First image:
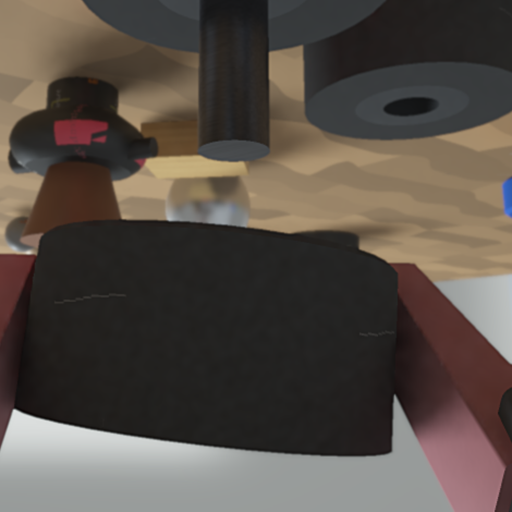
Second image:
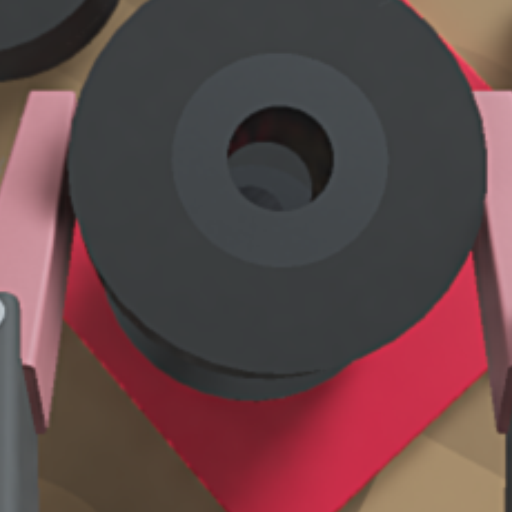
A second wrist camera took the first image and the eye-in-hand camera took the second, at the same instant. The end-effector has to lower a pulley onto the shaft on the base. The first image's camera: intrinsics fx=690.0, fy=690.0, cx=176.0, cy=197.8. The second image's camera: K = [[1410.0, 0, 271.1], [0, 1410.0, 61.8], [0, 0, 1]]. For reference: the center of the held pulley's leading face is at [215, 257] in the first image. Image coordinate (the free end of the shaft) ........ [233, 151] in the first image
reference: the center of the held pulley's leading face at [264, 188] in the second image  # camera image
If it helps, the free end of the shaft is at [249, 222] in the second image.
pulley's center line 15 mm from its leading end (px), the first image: [203, 382]
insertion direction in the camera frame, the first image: [0.02, -0.97, 0.24]
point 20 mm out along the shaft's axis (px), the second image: [246, 199]
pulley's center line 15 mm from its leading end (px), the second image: [276, 166]
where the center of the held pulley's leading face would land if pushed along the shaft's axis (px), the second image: [265, 204]
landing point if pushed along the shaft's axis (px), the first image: [216, 156]

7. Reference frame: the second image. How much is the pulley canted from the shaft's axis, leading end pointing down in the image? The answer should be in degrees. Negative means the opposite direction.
1

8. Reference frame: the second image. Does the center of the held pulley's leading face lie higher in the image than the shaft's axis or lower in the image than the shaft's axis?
higher

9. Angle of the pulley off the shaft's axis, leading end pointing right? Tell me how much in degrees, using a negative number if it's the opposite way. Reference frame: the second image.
-5

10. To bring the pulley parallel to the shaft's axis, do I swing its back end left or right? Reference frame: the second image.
left
